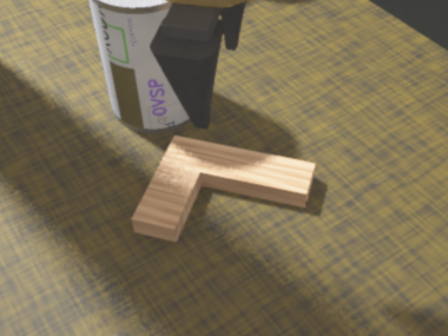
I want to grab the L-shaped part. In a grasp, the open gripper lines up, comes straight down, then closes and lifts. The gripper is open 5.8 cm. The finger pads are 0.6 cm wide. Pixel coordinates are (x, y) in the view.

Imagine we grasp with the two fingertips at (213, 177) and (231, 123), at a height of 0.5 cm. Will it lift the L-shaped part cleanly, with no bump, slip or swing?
No
